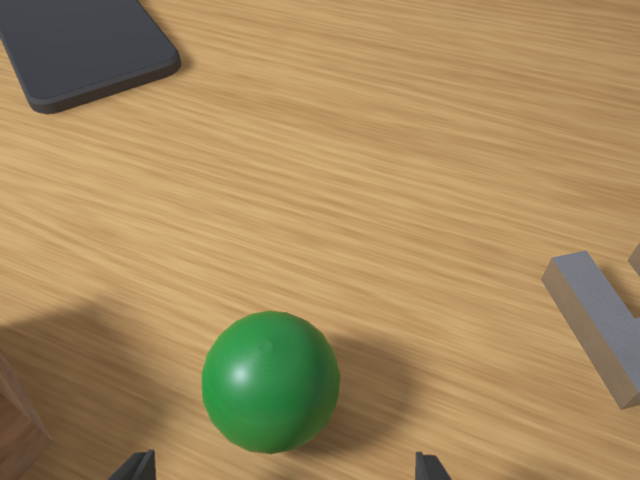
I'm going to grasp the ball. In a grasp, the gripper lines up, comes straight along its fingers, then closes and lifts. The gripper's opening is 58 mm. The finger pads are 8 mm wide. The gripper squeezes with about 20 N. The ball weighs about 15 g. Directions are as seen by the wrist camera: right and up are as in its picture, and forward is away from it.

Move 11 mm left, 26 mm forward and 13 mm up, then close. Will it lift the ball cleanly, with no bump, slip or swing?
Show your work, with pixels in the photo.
Open fingertips: (144, 377) and (358, 378)
Their height above the table: 17 mm
Way in: clear.
The fingers overlap it by 20 mm from their tips.
Width at the pads: 36 mm
Once gripped, the pads press on it head-on.
Weight: about 15 g
Center of mass: (271, 380)
The pads can hold that.
Answer: Yes

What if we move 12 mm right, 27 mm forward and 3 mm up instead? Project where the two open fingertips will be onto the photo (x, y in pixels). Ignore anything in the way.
(229, 413) and (443, 415)
